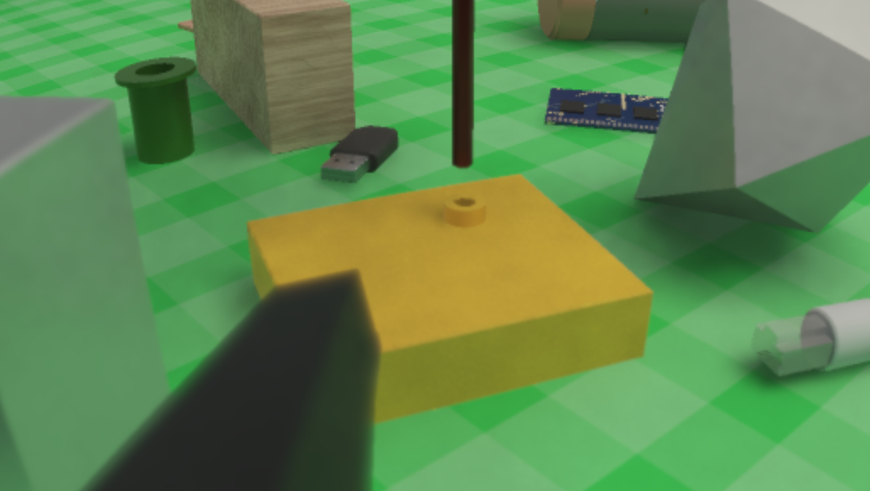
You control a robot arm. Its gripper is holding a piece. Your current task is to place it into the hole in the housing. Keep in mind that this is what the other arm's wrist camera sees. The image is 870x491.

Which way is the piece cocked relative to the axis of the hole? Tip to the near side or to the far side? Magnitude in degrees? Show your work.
If it were straight, the piece would be seen about 67° from end-on
It's seen about 69° from end-on
Its top leans 69 - 67 = 2° to the far side, so its tip points to the near side
Final answer: 2° to the near side

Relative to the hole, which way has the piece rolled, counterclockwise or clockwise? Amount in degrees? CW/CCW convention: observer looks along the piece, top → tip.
Can't tell exactly from this view: somewhere between 2° clockwise and 35° counterclockwise. I'd look again from closer, or from another side.

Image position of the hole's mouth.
(464, 201)

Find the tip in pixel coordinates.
(462, 165)

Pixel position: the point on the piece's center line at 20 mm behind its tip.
(462, 86)

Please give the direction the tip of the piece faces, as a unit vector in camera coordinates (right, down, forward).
[0.00, 0.82, 0.57]

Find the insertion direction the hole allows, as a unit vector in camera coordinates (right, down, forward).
[0.00, 0.80, 0.60]

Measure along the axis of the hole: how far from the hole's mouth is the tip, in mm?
9.6 mm

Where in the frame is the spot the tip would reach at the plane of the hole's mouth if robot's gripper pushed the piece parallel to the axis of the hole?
(462, 201)
